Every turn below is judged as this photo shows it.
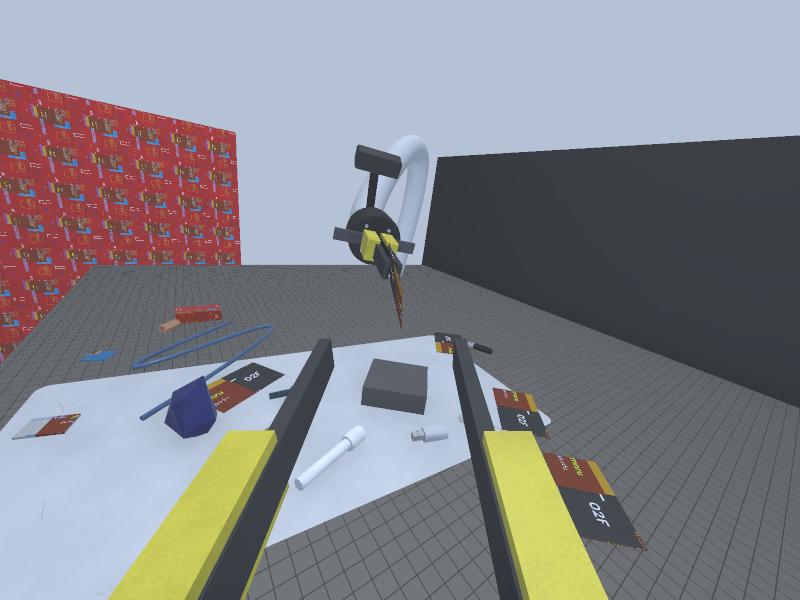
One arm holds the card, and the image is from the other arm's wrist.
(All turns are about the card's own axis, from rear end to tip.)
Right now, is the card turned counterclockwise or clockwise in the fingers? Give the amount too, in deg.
17.5° counterclockwise

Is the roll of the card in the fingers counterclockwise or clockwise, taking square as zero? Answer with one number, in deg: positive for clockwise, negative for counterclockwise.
-17.5

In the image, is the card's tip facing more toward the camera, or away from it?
Toward
